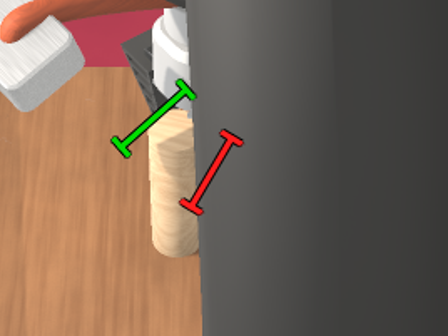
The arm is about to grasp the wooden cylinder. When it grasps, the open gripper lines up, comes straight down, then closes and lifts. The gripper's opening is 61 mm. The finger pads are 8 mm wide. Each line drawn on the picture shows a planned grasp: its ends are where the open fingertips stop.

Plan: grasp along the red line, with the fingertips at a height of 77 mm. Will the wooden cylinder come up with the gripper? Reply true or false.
false
